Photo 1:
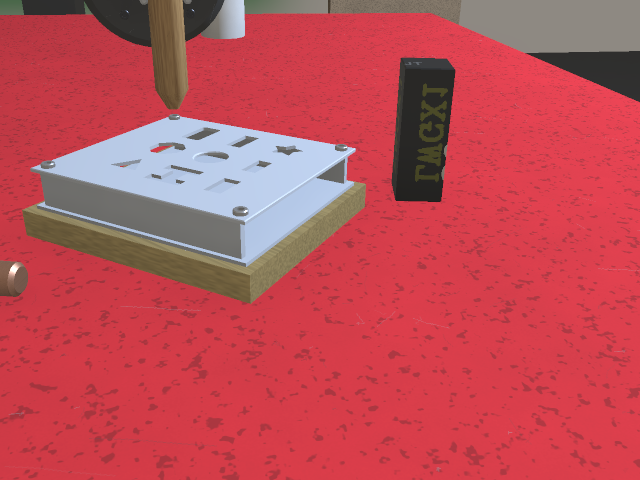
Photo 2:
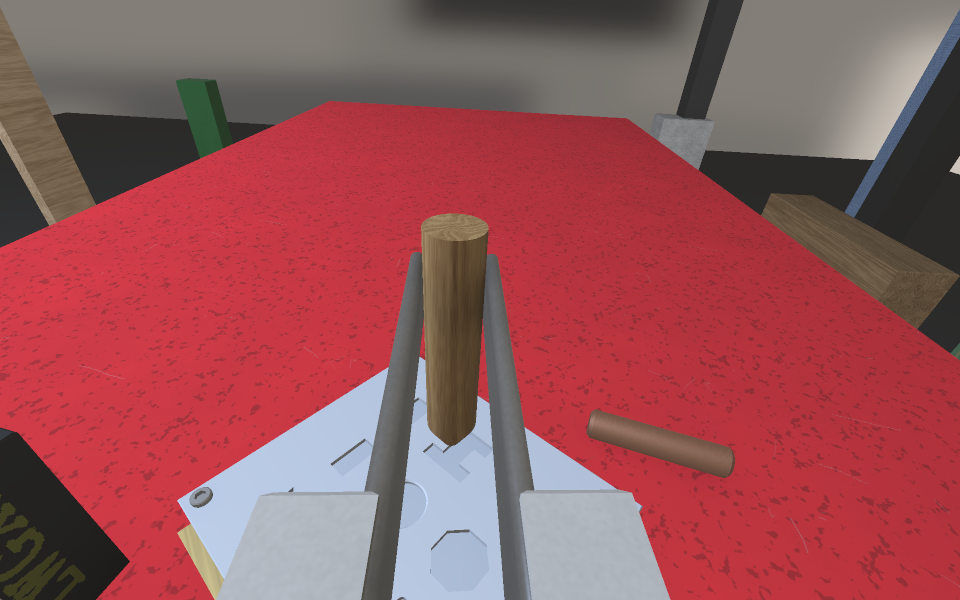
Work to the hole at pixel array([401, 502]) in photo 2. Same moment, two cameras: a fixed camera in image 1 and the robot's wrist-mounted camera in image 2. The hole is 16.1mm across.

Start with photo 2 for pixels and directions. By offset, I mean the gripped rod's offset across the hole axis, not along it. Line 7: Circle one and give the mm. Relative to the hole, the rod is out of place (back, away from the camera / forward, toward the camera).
Back, away from the camera, 3.5 mm

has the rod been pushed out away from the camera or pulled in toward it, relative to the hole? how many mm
pushed out away from the camera, 3.5 mm

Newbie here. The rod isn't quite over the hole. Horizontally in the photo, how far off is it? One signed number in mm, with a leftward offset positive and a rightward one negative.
-16.4 mm

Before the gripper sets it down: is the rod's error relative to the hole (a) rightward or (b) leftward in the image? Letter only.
a
